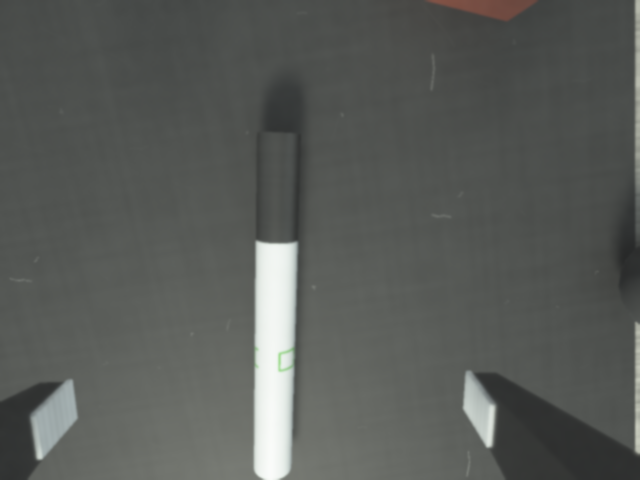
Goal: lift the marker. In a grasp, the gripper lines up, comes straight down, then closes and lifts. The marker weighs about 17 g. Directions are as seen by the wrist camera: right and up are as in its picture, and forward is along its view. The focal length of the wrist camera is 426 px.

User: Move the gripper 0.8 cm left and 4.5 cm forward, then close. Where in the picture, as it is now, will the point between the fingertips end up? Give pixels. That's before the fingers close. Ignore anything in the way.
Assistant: [263, 349]

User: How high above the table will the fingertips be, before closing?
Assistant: 2.3 cm

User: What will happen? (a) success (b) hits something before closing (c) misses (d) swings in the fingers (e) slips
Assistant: c

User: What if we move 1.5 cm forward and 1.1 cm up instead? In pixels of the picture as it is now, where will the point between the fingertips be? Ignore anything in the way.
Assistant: [278, 339]

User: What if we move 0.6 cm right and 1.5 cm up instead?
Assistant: [294, 336]

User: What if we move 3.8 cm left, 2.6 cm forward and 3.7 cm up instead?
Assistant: [165, 253]

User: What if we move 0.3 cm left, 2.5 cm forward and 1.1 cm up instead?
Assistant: [272, 331]

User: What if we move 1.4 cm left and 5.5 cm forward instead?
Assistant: [253, 343]

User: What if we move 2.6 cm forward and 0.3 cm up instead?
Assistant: [281, 355]

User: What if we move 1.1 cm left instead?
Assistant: [229, 394]

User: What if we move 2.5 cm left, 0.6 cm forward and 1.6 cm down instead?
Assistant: [184, 443]
